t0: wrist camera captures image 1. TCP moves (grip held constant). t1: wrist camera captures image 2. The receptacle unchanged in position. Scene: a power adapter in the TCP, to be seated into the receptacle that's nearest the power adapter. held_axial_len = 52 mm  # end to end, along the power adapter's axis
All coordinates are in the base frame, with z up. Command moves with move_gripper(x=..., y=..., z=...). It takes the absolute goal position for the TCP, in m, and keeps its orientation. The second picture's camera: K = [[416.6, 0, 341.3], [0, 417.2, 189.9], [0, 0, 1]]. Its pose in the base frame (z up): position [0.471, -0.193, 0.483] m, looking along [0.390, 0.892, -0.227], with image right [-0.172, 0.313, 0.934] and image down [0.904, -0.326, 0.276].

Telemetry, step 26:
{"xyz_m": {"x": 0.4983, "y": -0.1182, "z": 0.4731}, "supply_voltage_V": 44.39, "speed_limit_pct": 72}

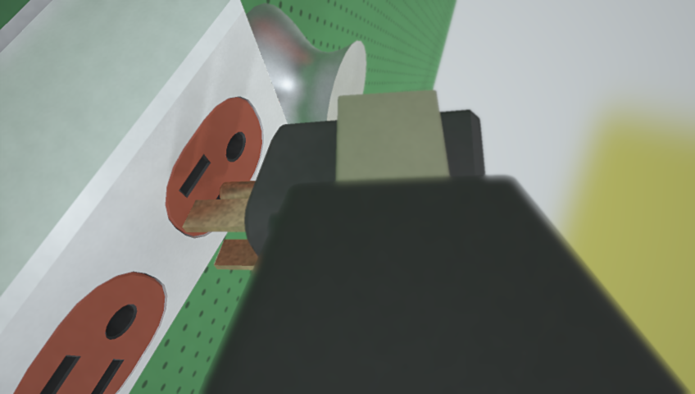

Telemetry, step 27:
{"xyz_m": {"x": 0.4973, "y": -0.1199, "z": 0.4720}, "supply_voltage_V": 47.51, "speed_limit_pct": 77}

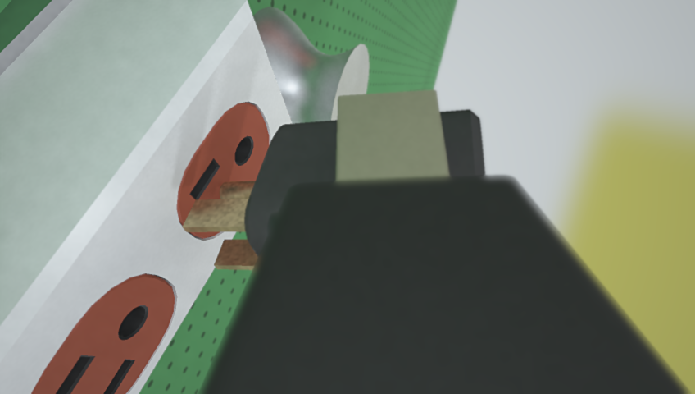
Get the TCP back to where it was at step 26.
move_gripper(x=0.4983, y=-0.1182, z=0.4731)
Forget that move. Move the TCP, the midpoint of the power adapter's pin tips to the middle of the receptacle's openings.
move_gripper(x=0.4909, y=-0.1122, z=0.4703)
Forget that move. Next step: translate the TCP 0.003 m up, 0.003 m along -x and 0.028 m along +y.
move_gripper(x=0.4943, y=-0.0919, z=0.4750)
